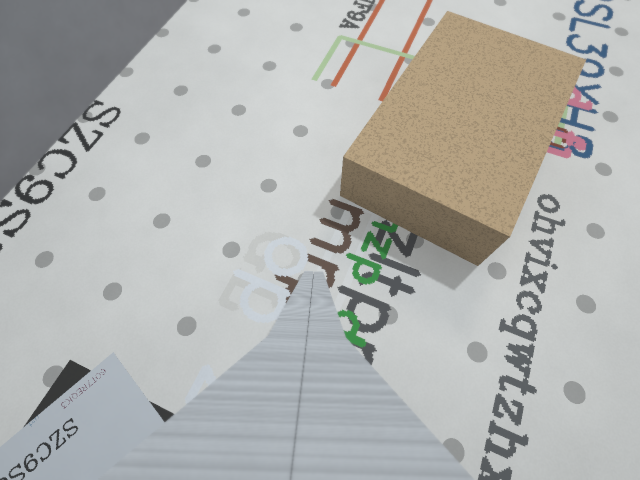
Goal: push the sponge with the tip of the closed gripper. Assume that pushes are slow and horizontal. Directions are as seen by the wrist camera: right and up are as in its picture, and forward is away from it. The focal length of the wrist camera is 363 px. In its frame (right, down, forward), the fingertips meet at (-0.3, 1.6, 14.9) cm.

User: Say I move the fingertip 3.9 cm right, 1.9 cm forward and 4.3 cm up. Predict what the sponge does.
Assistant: It slides along with almost no turn.

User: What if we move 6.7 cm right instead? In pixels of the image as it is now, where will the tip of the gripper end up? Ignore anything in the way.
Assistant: (475, 279)
